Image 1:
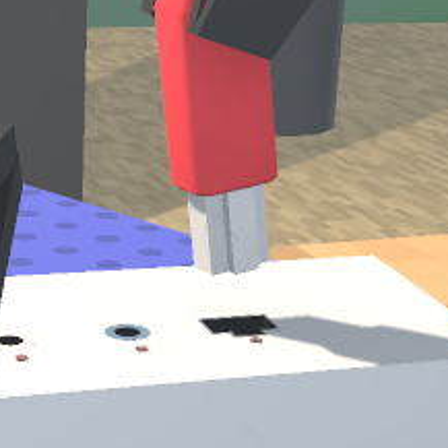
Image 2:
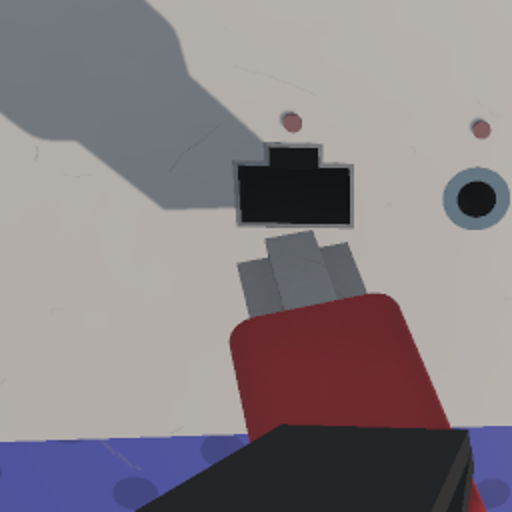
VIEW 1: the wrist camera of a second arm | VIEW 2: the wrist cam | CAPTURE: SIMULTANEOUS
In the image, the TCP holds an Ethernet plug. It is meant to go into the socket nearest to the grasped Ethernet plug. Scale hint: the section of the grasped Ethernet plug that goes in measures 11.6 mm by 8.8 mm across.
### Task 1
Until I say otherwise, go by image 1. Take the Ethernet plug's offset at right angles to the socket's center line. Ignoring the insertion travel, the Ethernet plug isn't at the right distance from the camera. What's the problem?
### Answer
It's too far from the camera.
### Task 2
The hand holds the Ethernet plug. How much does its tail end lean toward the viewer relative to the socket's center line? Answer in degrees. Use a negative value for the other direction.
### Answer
+1.4
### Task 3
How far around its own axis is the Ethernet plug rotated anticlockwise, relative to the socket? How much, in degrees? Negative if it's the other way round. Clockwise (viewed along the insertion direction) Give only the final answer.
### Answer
+8.8
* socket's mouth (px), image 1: (239, 324)
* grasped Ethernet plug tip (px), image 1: (232, 264)
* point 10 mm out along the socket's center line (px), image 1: (242, 269)
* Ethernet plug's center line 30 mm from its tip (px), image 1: (217, 96)
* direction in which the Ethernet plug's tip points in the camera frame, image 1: [0.09, 0.93, 0.35]
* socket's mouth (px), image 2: (295, 195)
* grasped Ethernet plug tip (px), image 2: (298, 278)
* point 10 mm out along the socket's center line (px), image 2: (296, 237)
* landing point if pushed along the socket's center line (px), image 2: (296, 237)
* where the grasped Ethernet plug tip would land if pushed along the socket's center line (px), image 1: (229, 314)
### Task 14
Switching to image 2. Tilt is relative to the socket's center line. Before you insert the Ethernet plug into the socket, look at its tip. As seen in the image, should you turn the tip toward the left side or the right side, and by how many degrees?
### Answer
The right side, 7.8 degrees
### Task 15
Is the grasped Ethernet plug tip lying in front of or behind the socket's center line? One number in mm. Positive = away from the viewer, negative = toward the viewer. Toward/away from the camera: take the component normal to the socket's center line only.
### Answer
+5
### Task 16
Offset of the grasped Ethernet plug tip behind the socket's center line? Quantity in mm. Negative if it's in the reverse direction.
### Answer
+5
